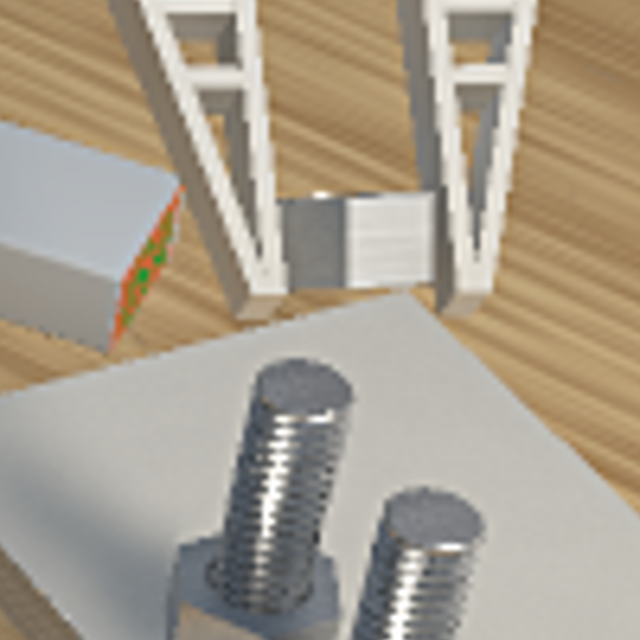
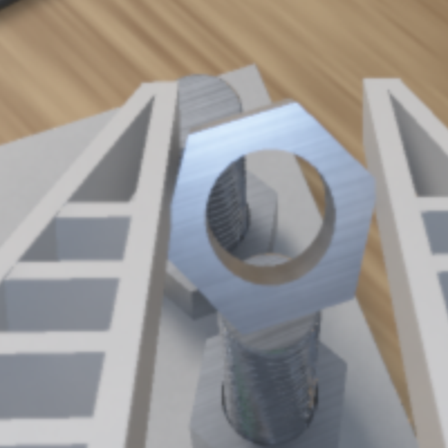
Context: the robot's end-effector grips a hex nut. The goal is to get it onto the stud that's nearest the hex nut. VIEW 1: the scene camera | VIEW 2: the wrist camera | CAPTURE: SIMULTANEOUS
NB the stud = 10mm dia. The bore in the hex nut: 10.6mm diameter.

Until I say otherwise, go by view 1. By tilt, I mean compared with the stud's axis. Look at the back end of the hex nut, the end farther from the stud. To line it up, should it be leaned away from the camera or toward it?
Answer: Toward it

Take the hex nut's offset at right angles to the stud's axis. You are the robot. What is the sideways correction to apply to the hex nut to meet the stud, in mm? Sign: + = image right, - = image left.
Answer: -1.4 mm

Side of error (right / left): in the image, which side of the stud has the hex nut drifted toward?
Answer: Right

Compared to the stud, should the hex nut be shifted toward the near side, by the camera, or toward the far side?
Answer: Toward the far side, 2.5 mm.

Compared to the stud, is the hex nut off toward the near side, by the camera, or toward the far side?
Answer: Toward the near side, 2.5 mm.

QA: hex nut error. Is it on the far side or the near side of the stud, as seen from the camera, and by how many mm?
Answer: Near side, 2.5 mm

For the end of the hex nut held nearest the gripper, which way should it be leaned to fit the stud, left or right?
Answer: right

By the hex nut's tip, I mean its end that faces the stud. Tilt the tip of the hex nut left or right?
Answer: Left
